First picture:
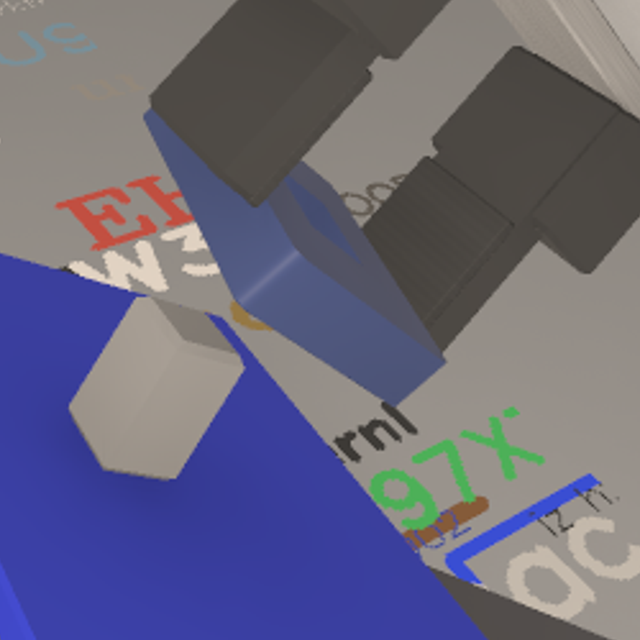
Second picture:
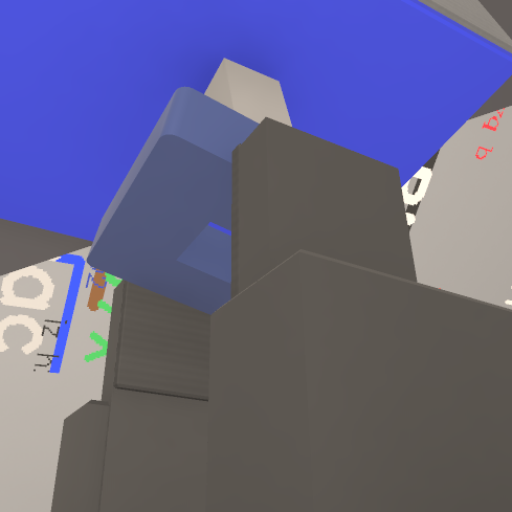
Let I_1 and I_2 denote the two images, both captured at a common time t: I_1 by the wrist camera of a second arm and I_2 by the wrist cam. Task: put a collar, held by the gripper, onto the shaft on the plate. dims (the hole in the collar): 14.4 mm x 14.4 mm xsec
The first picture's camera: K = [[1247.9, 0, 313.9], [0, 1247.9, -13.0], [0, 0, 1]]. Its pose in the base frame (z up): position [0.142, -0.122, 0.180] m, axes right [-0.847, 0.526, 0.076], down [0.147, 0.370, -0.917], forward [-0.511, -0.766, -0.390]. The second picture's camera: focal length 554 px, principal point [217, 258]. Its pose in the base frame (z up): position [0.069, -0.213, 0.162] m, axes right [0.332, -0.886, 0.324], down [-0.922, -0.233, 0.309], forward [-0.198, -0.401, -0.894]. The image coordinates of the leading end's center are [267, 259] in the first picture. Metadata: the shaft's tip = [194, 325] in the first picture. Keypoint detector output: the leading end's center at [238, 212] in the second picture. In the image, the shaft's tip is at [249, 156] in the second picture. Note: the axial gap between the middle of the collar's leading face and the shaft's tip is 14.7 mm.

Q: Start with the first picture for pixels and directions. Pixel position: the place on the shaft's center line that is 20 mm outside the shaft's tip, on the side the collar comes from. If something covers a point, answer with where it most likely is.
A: [263, 215]

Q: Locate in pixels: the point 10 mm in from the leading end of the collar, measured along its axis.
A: [316, 216]

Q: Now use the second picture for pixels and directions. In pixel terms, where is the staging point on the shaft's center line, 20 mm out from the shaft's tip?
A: [263, 228]

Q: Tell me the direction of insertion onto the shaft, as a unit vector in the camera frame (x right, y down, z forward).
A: [-0.09, -0.76, 0.64]

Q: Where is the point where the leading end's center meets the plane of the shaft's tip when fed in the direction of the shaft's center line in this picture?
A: [229, 161]

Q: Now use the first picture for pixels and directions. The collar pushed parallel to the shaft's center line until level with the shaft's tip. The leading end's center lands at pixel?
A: [216, 340]

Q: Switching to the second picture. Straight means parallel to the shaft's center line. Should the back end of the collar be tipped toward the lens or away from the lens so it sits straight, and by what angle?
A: Toward the lens, 3°

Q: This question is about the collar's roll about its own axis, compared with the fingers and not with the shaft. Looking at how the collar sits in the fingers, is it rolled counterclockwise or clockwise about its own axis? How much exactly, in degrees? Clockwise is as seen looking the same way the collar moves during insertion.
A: counterclockwise, 1°

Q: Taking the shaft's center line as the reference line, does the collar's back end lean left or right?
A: left

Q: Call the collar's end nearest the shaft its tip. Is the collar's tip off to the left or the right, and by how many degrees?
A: The right, 16°

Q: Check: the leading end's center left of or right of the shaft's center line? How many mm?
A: left, 4.0 mm

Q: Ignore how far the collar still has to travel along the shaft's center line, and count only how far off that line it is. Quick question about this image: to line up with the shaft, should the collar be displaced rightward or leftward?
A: It should be displaced rightward.
